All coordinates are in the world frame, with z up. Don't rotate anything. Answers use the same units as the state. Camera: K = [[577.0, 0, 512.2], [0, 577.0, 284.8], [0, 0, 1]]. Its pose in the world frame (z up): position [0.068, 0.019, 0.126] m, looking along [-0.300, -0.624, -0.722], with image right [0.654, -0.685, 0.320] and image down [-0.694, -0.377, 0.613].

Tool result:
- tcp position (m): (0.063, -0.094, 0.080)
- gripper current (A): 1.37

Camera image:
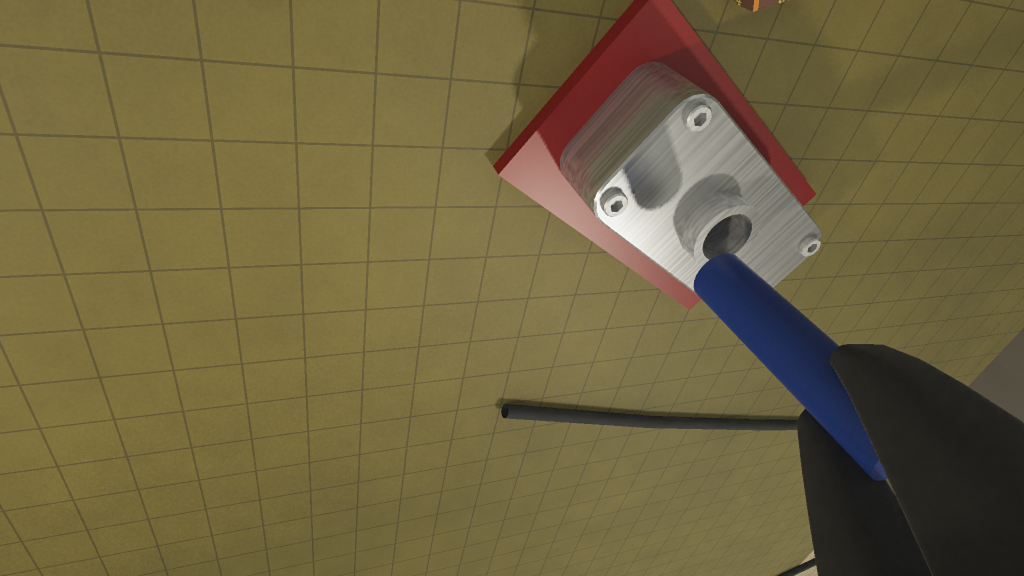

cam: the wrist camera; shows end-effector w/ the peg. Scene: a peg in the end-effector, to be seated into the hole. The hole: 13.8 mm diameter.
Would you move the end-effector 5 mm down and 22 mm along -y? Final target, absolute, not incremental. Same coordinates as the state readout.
(0.063, -0.116, 0.075)
